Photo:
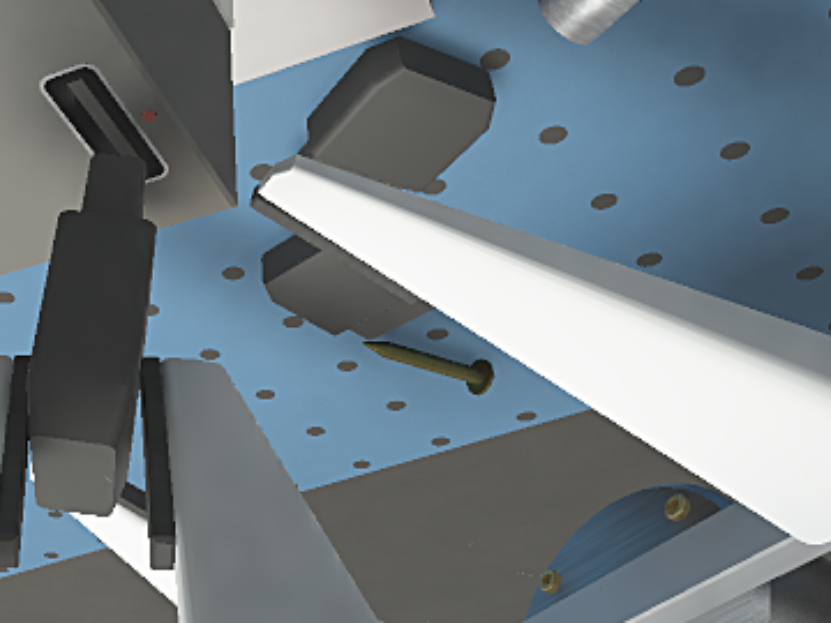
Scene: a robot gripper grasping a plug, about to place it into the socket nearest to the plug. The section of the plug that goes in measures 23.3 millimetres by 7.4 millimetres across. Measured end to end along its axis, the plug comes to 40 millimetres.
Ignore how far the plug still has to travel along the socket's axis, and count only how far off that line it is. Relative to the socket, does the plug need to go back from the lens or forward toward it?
Forward toward the lens, 5 mm.
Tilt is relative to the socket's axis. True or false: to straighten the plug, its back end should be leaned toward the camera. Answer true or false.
true
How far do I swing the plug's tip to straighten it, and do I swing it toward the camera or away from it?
4°, away from the camera
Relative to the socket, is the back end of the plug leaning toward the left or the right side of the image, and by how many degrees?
Toward the left side, 5 degrees
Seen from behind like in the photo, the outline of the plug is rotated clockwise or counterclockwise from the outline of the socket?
clockwise
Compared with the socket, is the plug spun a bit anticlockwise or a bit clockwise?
clockwise
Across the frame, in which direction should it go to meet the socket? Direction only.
left
